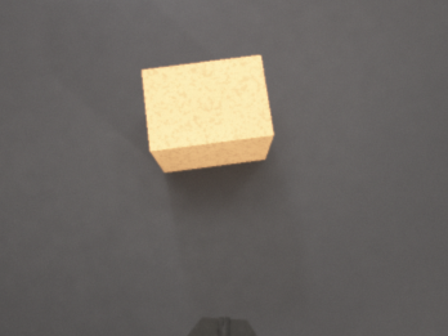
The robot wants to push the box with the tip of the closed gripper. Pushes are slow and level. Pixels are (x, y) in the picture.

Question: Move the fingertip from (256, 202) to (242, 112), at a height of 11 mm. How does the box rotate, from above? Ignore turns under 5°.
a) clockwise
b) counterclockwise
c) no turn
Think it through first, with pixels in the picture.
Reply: In the picture, it goes mostly up.
The center of mass is at (208, 118). Projected to the push's height, it's at (209, 127).
The push's line passes right of the center of mass.
Pushing up, right of the center of mass, turns it counterclockwise.
Answer: b
